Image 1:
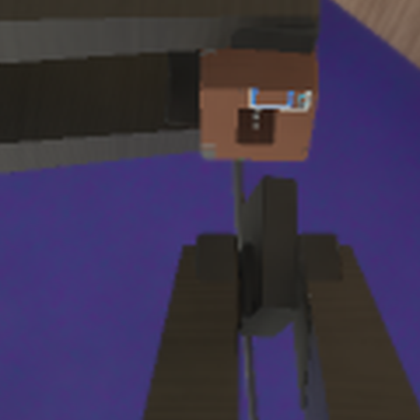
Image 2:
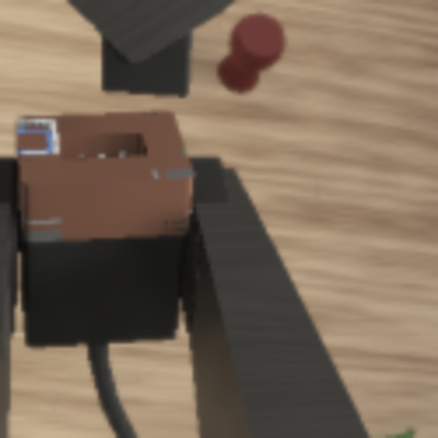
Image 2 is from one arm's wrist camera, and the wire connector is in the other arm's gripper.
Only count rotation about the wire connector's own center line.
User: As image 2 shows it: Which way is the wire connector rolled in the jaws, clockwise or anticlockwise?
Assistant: Clockwise
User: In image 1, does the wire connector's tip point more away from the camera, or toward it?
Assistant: Away
